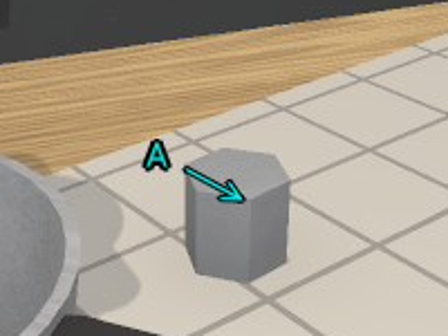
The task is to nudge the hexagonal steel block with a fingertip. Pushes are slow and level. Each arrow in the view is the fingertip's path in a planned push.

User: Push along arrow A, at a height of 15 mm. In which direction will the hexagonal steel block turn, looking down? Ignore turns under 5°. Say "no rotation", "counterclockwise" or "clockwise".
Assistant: clockwise
